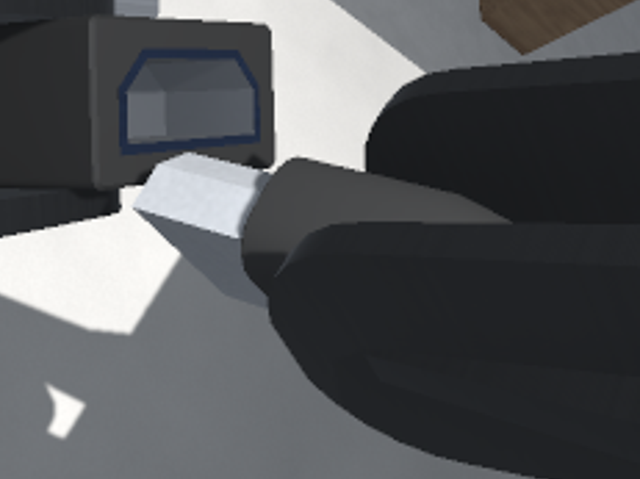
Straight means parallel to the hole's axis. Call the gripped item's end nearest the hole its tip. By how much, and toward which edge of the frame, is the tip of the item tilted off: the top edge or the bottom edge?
11.2° toward the top edge
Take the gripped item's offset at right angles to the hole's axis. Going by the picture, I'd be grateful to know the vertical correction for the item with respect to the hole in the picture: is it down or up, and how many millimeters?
Up, 11.1 mm
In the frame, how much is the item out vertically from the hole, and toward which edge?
11.1 mm, toward the bottom edge
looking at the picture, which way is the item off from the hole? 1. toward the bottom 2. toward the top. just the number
1
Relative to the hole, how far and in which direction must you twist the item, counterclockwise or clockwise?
Twist it 36.5° counterclockwise.
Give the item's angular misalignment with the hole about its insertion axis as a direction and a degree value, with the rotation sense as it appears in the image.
clockwise 36.5 deg
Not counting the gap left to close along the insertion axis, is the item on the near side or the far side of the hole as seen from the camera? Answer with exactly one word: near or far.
near
